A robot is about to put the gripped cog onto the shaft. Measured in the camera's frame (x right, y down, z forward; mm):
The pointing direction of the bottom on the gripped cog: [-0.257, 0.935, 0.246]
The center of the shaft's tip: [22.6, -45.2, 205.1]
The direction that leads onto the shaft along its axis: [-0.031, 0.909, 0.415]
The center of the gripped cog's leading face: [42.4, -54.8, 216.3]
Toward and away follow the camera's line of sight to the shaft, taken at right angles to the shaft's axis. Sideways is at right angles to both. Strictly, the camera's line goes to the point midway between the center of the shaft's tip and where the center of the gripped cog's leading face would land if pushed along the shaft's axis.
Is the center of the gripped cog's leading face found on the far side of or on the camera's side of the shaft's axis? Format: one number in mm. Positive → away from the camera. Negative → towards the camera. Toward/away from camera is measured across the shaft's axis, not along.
17.0

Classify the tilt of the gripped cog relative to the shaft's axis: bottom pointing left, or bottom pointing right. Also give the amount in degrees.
Left, 11°

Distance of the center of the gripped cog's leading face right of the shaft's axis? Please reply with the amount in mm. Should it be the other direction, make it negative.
17.2

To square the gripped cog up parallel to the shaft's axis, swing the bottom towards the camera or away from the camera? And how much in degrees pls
Away, 12°
